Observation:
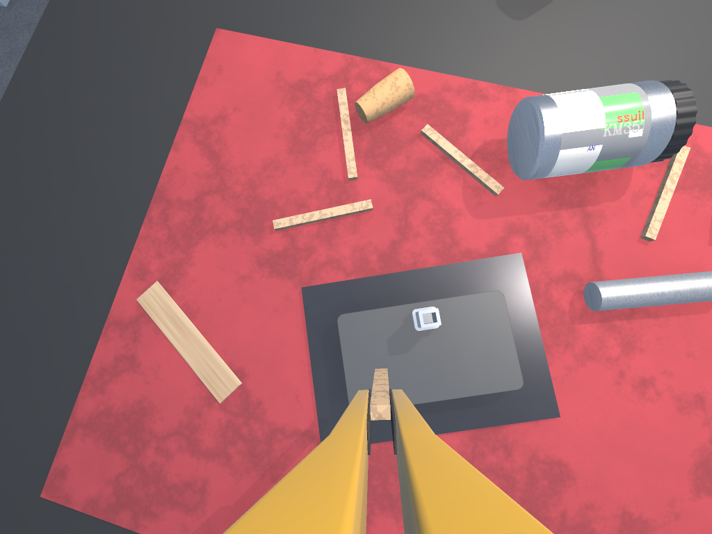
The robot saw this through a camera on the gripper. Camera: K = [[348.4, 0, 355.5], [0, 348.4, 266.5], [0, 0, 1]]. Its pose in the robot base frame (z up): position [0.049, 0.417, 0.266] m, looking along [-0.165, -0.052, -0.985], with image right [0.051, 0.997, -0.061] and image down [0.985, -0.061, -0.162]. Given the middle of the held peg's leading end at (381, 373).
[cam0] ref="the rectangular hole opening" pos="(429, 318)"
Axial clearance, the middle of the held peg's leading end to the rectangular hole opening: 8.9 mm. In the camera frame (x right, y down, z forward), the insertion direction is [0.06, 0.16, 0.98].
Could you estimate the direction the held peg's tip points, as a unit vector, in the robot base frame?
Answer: [-0.04, 0.02, -1.00]
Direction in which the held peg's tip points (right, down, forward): [0.08, 0.12, 0.99]

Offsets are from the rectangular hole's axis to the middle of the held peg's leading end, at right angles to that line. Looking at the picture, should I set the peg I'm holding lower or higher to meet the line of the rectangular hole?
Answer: higher
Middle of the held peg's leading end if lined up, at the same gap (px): (432, 317)

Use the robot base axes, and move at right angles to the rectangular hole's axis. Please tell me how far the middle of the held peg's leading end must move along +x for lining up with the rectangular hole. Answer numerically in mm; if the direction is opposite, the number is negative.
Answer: -30.3
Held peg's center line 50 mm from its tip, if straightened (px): (382, 388)
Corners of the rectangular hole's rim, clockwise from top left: (422, 314), (435, 312), (437, 322), (424, 324)

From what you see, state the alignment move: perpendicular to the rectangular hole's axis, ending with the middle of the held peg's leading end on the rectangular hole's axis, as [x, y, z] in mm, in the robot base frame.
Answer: [-30.3, 31.9, 0.0]
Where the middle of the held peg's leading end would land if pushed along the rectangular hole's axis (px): (381, 371)

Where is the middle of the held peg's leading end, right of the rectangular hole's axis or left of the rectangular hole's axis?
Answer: Left

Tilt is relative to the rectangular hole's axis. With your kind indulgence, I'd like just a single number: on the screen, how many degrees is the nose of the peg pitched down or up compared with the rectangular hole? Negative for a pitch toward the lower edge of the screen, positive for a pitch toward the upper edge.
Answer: +2.2°

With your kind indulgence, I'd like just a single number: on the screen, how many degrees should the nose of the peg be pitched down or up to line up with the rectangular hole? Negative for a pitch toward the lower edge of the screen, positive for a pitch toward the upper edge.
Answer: -2.2°

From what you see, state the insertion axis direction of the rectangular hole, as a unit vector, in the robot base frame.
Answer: [0.00, 0.00, -1.00]

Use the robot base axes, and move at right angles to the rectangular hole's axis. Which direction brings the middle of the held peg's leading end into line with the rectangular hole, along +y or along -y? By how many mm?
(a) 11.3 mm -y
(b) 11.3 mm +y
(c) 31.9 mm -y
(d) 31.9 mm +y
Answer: d
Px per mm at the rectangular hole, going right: 1.6
